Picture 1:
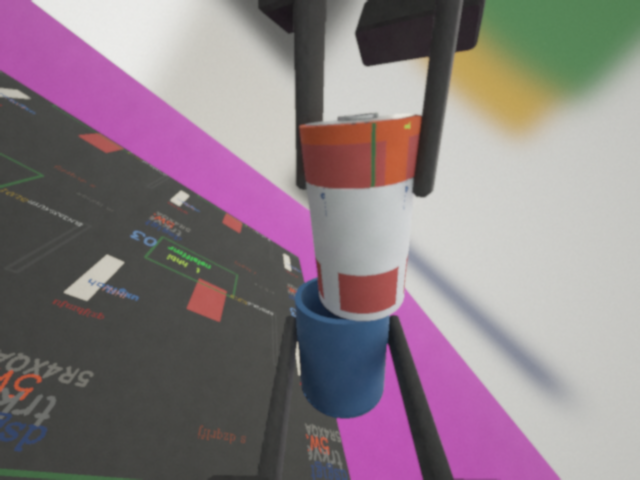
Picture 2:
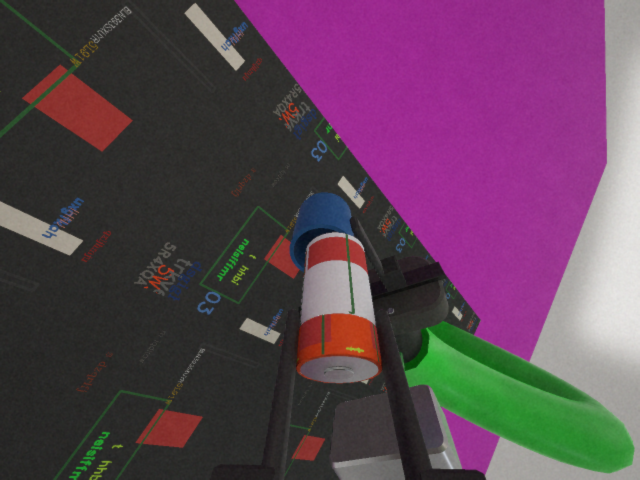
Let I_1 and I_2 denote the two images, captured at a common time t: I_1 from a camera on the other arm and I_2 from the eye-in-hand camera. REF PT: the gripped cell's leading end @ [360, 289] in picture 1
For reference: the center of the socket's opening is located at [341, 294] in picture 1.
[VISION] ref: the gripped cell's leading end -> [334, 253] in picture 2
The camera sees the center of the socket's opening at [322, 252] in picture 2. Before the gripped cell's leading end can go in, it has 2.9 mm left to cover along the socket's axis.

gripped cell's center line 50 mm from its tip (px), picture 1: [358, 160]
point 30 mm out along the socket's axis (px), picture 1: [341, 223]
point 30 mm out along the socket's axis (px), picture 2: [319, 290]
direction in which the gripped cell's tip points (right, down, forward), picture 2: [0.02, -0.70, 0.72]
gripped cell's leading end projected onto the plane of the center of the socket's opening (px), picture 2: [334, 250]
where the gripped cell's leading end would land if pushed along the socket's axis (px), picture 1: [360, 296]
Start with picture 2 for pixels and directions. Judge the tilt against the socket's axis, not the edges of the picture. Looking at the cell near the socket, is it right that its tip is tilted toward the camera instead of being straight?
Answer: Yes
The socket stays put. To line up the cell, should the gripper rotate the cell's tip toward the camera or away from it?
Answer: Rotate the tip 11° away from the camera.
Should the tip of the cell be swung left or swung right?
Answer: It should be swung right.
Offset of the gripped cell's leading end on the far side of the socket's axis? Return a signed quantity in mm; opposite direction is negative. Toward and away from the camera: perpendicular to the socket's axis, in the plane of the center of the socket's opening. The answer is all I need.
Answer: -2.0
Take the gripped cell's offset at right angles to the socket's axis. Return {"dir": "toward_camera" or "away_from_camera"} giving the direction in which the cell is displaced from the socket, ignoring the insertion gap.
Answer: {"dir": "toward_camera"}
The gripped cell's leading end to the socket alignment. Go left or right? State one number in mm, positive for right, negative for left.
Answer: -7.2
